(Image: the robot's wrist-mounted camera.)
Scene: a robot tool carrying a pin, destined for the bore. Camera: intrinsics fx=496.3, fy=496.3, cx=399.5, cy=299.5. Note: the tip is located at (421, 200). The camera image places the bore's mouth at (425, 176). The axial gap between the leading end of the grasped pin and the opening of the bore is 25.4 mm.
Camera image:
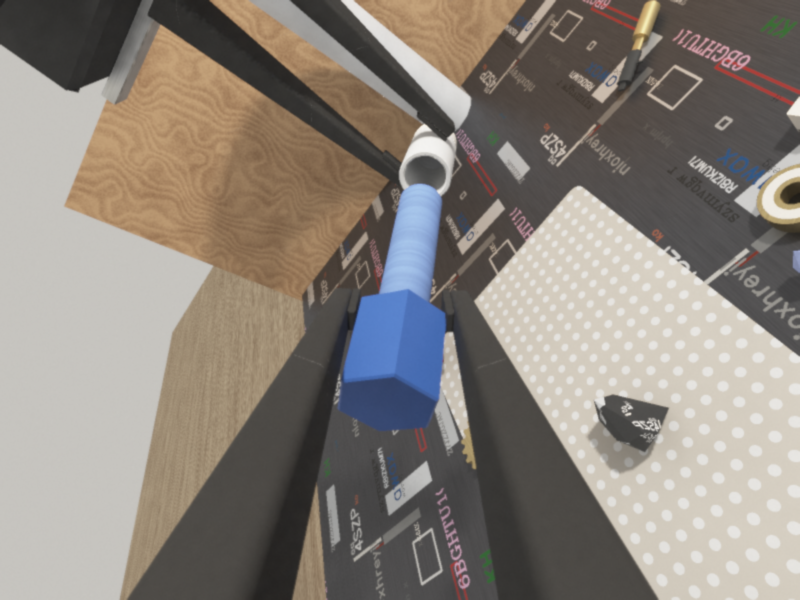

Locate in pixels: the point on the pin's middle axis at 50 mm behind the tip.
(401, 317)
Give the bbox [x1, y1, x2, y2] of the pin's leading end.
[403, 185, 439, 215]
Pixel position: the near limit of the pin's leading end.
(425, 185)
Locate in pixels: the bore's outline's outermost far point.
(419, 195)
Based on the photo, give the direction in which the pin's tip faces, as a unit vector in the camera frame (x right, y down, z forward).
[0.13, -0.72, 0.68]
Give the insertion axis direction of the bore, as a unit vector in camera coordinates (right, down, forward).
[0.14, -0.55, 0.83]
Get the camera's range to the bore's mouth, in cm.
18.5 cm
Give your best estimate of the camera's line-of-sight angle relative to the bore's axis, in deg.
20°
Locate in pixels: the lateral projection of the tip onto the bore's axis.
(417, 204)
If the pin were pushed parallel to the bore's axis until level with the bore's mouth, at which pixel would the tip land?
(428, 173)
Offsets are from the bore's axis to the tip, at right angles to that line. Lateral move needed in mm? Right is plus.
-1.0 mm
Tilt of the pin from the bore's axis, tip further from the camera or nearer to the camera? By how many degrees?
Nearer, 12°
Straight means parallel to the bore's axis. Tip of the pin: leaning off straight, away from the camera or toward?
Toward
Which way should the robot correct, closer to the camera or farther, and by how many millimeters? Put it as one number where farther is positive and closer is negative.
+1.6 mm
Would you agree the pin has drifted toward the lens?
Yes
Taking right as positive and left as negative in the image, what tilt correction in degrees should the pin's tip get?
4°
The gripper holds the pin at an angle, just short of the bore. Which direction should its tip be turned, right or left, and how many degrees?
Right, 4 degrees
